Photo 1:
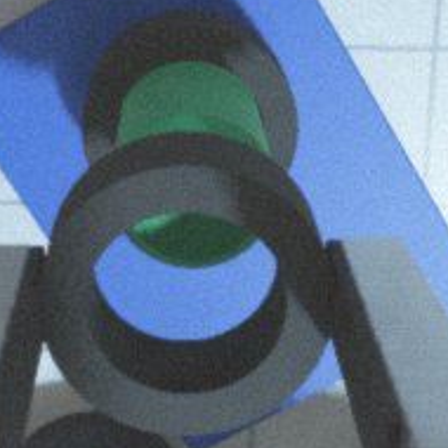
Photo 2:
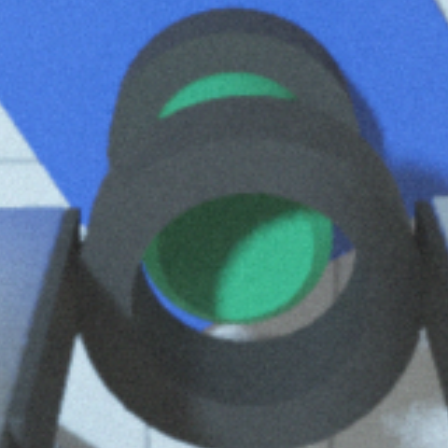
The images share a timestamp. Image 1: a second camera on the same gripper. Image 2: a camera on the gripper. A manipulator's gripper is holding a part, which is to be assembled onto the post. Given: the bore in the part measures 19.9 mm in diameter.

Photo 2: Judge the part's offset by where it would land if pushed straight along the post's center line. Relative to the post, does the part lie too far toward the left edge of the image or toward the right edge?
It lies too far toward the right edge.

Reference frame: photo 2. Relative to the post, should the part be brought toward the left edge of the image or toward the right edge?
It should be brought toward the left edge.

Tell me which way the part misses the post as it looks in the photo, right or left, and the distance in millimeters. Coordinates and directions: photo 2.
Right, 1.2 millimeters

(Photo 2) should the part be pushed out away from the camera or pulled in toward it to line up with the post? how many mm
pushed out away from the camera, 3.9 mm
